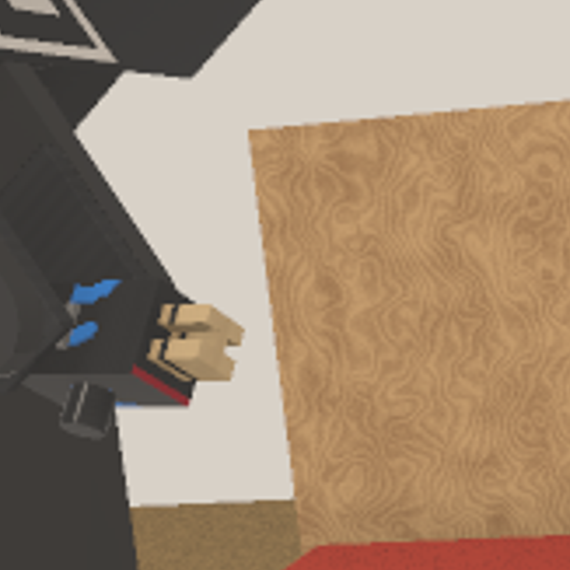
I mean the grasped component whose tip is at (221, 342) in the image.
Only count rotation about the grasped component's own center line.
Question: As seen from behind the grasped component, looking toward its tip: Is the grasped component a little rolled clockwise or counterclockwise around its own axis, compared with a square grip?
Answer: counterclockwise
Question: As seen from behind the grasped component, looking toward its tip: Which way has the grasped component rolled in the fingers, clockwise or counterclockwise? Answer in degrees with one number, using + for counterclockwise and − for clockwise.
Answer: 29
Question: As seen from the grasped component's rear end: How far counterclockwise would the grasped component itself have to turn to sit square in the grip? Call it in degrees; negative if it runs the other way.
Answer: -29
